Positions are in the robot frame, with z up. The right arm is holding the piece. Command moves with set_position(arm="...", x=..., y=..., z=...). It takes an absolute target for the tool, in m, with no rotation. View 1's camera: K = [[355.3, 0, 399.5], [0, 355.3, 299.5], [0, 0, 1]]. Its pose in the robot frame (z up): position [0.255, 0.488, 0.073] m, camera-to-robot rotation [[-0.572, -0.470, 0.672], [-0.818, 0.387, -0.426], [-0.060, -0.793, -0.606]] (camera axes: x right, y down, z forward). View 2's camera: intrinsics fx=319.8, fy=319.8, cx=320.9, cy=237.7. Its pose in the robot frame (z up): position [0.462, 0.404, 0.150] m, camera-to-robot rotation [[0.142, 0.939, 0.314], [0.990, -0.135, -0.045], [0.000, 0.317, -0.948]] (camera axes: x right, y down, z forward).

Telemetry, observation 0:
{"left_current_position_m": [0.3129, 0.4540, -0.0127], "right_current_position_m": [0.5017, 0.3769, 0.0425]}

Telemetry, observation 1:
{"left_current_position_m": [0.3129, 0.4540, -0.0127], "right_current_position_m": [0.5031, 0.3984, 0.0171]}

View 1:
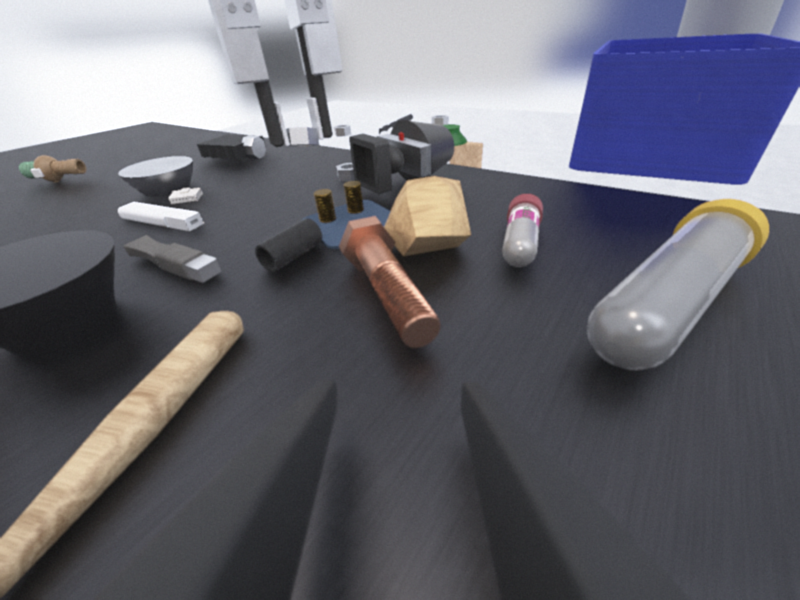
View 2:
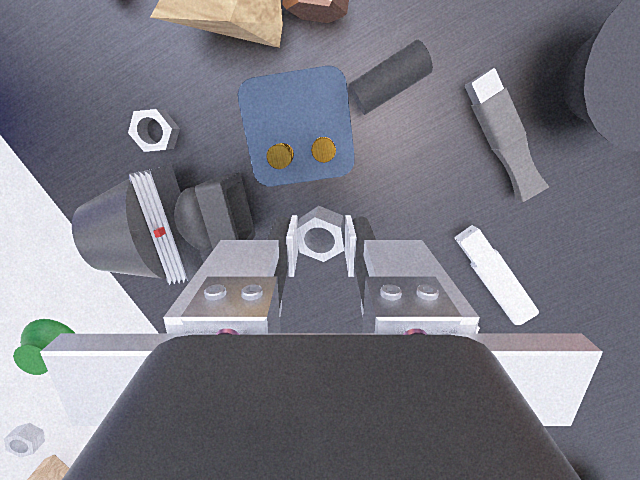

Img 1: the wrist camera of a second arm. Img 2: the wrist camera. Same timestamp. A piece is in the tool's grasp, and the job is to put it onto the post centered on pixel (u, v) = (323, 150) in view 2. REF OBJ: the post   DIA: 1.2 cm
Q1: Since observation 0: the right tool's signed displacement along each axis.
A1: [0.0014, 0.0215, -0.0254]
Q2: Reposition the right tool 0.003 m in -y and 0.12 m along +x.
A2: set_position(arm="right", x=0.6231, y=0.3954, z=0.0171)
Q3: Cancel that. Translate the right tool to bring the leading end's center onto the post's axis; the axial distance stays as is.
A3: set_position(arm="right", x=0.4718, y=0.4032, z=0.0171)
